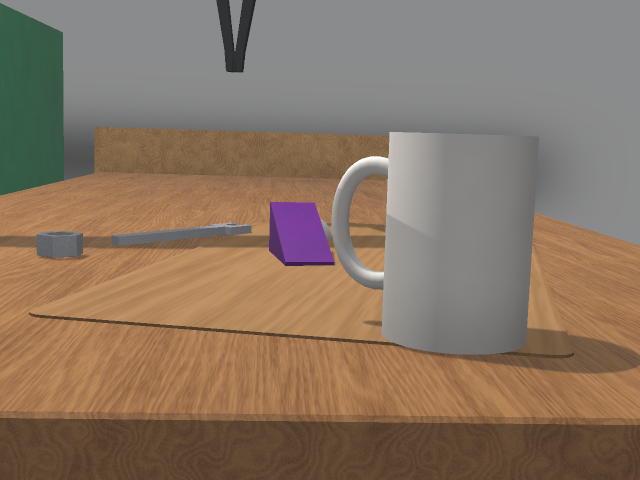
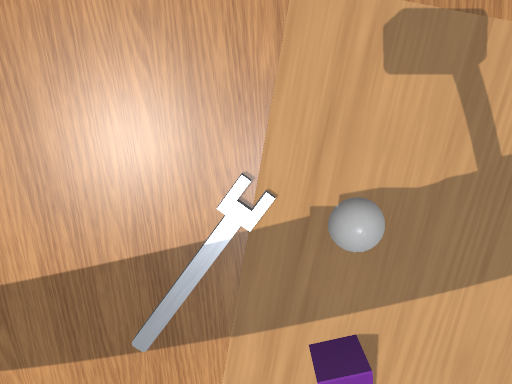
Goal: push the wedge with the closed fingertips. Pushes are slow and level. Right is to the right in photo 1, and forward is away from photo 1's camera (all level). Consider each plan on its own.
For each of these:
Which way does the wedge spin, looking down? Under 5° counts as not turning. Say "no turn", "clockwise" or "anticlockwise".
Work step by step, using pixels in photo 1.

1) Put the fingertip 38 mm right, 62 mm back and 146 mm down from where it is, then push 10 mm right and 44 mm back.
Center of mass: (297, 238)
Path: (266, 230) to (274, 237)
Looking along the push, its line passes 18 mm right of the center of mass.
Pushing on the right turns it counterclockwise.
Answer: anticlockwise

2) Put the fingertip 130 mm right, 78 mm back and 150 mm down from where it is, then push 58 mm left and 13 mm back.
Center of mass: (297, 238)
Path: (367, 240) to (302, 240)
Looking along the push, its line passes 23 mm right of the center of mass.
Pushing on the right turns it counterclockwise.
Answer: anticlockwise

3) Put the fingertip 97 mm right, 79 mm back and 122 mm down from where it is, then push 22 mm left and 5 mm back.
Center of mass: (297, 238)
Path: (332, 208) to (307, 208)
Looking along the push, its line passes 28 mm right of the center of mass.
Pushing on the right turns it counterclockwise.
Answer: anticlockwise

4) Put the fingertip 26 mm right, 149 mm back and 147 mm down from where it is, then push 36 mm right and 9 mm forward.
Center of mass: (297, 238)
Path: (245, 243) to (290, 243)
Looking along the push, its line passes 23 mm right of the center of mass.
Pushing on the right turns it counterclockwise.
Answer: anticlockwise
